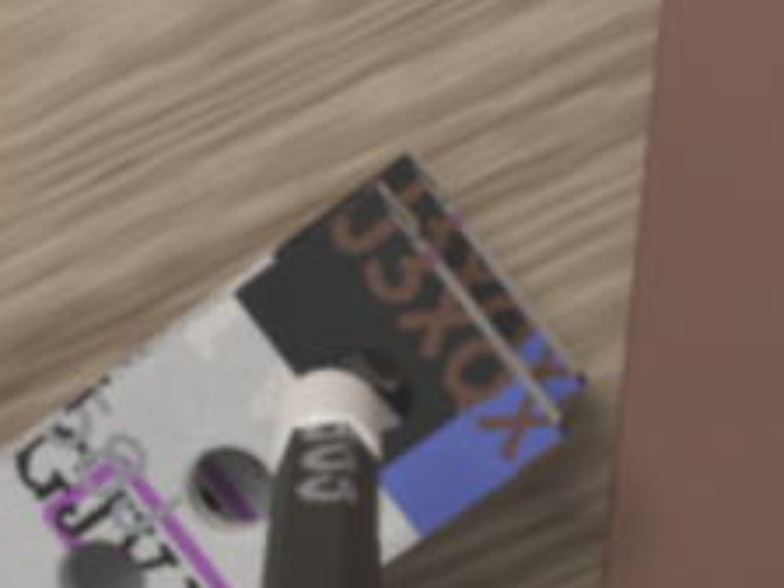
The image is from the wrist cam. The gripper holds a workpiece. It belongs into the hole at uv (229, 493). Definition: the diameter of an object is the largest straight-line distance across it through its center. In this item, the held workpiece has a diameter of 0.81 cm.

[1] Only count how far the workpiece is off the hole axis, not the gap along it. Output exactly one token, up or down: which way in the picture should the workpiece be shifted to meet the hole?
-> down
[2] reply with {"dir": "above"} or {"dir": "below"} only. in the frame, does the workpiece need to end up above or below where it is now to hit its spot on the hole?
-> {"dir": "below"}
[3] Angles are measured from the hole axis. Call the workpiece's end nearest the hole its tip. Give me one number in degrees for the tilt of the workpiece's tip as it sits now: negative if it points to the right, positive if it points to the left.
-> +11°
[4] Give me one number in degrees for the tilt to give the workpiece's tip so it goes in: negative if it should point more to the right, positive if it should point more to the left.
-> -11°
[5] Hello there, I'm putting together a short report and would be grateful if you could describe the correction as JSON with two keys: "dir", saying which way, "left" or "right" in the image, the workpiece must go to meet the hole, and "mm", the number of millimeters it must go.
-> {"dir": "left", "mm": 17}
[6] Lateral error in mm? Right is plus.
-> 17 mm
